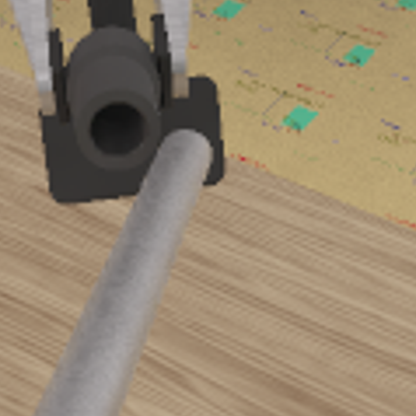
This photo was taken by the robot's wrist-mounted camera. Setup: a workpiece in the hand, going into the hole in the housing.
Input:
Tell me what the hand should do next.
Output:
Swing the workpiece's tail end 13° to the right and 5° away from the viewer, pivoting on its leading end. Move the workpiece 11 mm to the left and 6 mm toward the viewer. Then push it straight in.
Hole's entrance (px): (118, 130)
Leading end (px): (185, 155)
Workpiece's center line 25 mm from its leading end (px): (162, 210)
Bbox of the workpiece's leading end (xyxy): [159, 129, 211, 179]
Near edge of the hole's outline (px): (113, 104)
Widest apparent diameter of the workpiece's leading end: 53 px
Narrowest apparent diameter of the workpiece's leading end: 50 px
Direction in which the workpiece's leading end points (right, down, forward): [0.24, -0.52, 0.82]
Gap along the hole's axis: 1 mm
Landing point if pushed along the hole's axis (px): (184, 152)
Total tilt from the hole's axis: 14°
